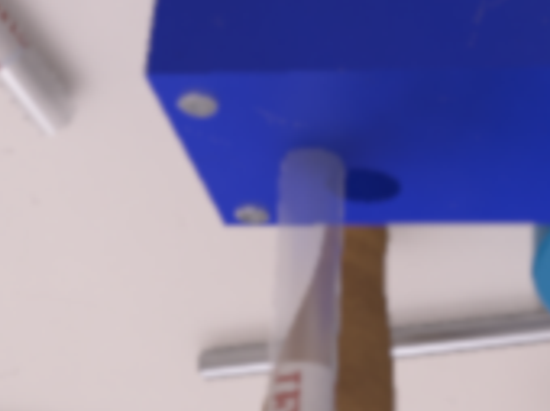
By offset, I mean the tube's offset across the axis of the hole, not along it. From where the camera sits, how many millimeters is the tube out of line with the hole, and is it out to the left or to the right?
6.8 mm, to the left
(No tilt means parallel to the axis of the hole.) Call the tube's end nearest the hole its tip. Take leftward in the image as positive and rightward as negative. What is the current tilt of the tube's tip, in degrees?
2°
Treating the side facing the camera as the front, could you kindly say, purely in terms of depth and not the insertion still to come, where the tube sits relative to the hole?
In front of it
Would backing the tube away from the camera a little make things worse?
No
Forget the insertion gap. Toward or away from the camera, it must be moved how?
Away from the camera
